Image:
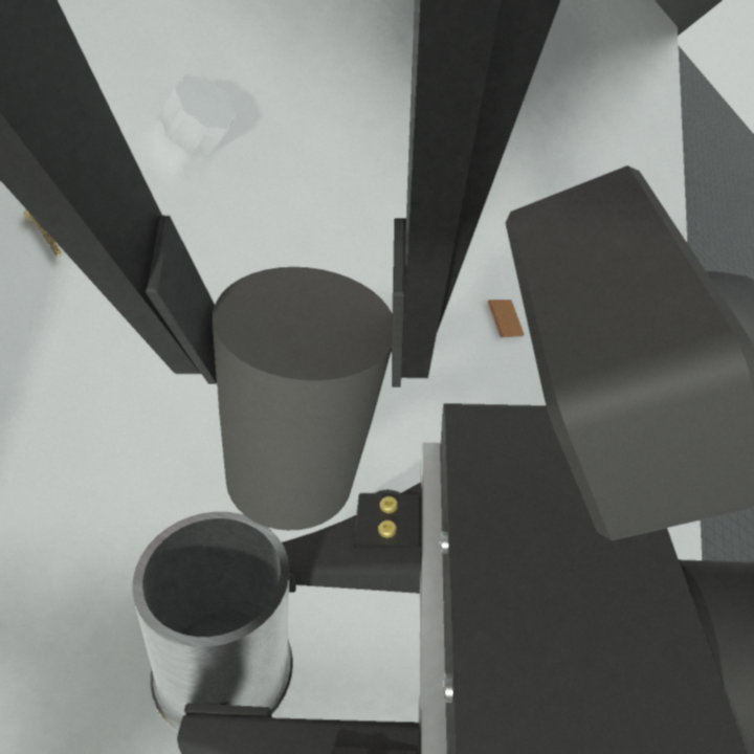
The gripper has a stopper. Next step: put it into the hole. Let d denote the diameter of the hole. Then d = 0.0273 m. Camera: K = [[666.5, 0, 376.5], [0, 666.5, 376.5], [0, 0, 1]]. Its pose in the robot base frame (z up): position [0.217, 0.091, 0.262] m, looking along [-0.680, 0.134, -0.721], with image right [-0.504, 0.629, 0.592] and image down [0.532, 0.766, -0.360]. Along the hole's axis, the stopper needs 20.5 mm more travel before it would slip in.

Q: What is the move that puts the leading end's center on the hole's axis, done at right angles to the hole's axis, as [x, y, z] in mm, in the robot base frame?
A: [15.5, -6.2, -4.6]
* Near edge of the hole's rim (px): (212, 636)
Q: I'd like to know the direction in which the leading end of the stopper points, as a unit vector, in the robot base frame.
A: [0.01, 0.55, -0.83]
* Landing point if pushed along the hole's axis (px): (288, 538)
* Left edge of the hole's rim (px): (142, 580)
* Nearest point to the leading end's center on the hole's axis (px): (205, 511)
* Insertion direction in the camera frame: [-0.10, 0.75, 0.66]
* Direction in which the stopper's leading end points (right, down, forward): [-0.15, 0.73, 0.67]
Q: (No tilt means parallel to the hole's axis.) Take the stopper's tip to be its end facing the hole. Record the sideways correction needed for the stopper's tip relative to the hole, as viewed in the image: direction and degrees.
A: Right, 2.7°
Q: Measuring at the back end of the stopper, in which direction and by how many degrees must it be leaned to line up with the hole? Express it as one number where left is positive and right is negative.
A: +2.7°
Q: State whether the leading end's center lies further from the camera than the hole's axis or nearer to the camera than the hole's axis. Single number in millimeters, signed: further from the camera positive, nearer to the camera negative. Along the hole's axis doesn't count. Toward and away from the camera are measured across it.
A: 7
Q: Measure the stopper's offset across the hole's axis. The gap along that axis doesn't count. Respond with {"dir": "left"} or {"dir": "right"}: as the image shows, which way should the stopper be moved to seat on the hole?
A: {"dir": "left"}
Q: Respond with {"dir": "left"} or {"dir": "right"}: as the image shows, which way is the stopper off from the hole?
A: {"dir": "right"}
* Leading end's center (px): (290, 477)
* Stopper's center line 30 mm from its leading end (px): (301, 363)
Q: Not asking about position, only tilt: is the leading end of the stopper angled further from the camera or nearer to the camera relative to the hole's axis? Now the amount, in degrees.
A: Further, 1.4°
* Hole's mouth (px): (212, 573)
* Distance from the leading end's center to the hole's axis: 17 mm
